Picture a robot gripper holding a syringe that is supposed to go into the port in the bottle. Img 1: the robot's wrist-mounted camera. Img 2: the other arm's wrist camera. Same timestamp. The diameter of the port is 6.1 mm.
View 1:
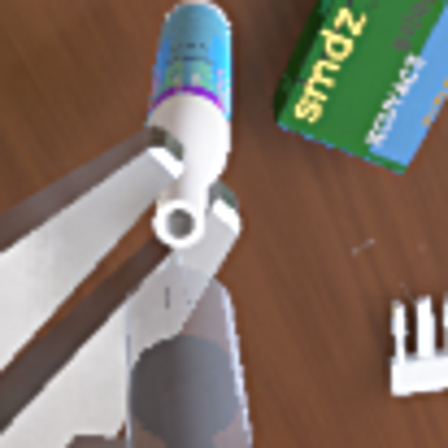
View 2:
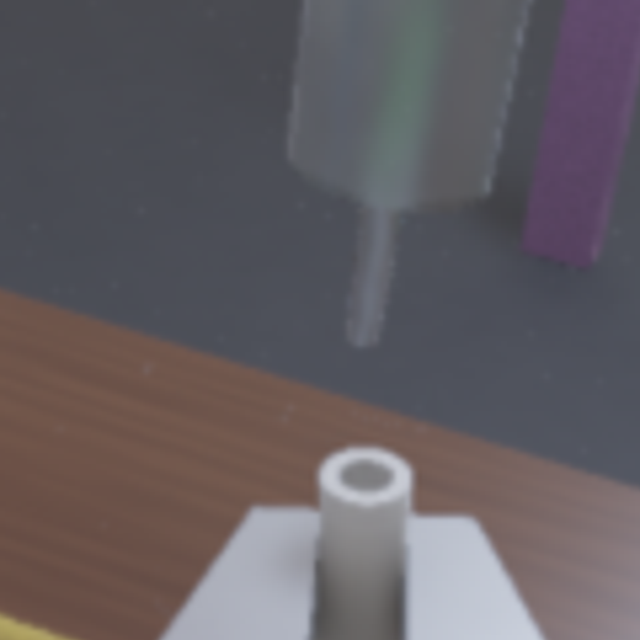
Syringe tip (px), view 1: (173, 259)
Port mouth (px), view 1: (179, 224)
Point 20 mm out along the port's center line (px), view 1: (175, 276)
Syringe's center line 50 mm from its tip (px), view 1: (189, 441)
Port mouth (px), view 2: (366, 475)
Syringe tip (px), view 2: (361, 338)
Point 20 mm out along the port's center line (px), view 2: (375, 303)
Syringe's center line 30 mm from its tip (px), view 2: (413, 15)
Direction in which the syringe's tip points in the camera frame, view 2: [-0.15, 0.74, 0.66]
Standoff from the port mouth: 16.0 mm
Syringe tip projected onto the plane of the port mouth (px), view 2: (355, 473)
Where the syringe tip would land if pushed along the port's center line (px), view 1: (176, 219)
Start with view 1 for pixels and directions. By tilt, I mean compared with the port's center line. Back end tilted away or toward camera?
away
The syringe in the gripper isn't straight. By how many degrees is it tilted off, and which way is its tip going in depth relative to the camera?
3°, tip toward the camera
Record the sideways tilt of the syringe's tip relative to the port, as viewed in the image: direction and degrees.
Left, 5°
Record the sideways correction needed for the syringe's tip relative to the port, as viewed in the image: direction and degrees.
Right, 5°
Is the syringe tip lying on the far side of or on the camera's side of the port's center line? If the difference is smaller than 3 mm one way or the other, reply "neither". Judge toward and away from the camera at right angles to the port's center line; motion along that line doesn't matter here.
neither
